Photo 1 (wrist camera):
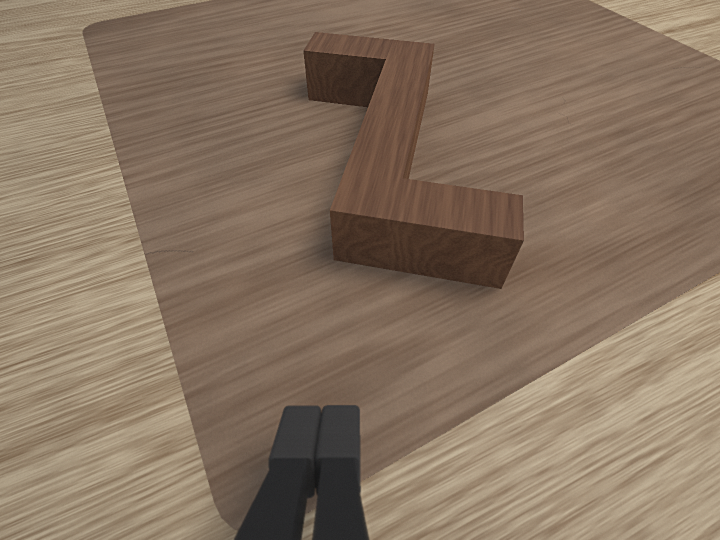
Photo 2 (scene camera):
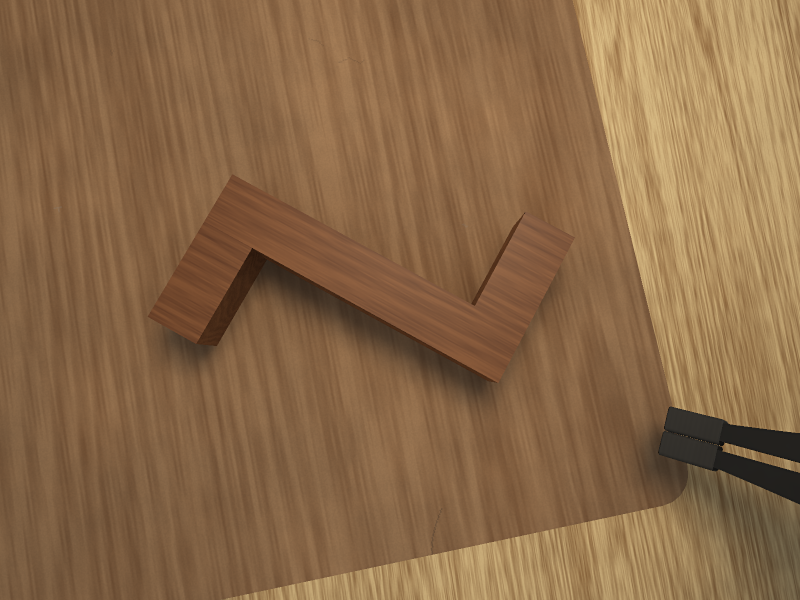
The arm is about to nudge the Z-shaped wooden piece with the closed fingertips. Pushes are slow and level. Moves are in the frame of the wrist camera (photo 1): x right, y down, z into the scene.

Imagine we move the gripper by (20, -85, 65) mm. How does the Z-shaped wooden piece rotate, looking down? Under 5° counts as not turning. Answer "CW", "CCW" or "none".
none

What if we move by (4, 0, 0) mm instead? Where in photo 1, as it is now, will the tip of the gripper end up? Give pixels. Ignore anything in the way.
(338, 423)

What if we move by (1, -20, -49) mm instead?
(297, 411)
